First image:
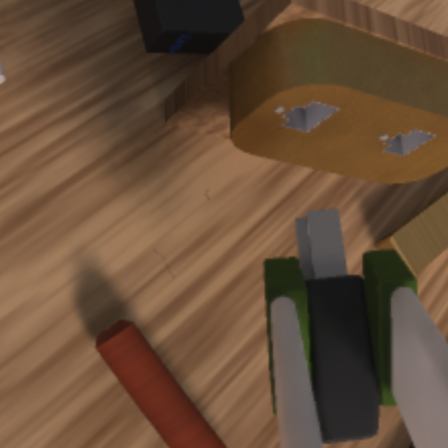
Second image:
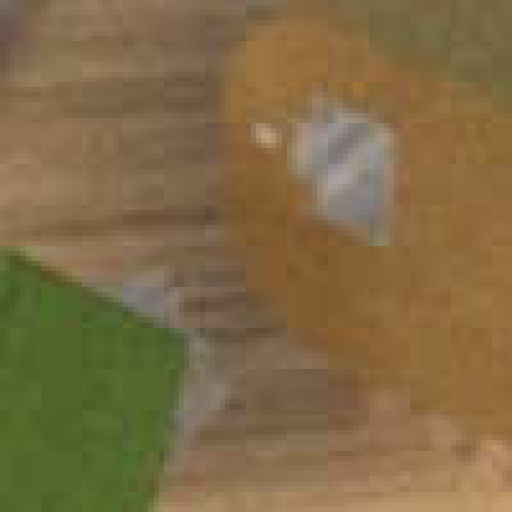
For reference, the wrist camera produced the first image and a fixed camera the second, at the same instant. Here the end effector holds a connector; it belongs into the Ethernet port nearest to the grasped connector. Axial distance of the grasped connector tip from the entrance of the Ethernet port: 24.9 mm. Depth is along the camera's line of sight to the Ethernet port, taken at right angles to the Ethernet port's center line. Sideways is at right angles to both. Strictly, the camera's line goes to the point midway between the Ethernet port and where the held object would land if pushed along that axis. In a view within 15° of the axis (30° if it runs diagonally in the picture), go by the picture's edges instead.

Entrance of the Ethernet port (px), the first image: x=310, y=117
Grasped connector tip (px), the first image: x=320, y=219
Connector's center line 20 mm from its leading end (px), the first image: x=332, y=309
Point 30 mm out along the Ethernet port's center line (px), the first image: x=323, y=241
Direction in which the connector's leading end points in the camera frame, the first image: [-0.09, -0.83, 0.55]
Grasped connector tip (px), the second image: x=170, y=337
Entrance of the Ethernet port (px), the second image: x=352, y=172
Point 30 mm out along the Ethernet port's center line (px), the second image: x=132, y=373
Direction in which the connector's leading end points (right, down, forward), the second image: [0.53, -0.54, 0.66]
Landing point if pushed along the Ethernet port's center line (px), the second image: x=351, y=172
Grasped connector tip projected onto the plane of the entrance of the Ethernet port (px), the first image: x=310, y=117
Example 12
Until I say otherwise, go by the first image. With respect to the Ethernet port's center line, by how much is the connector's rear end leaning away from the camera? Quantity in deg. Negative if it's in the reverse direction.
+1
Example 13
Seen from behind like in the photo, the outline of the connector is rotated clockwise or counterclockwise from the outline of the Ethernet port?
counterclockwise
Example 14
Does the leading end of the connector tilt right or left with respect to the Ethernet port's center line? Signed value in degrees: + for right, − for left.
-2
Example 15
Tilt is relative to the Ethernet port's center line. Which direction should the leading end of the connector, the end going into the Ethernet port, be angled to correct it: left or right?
right
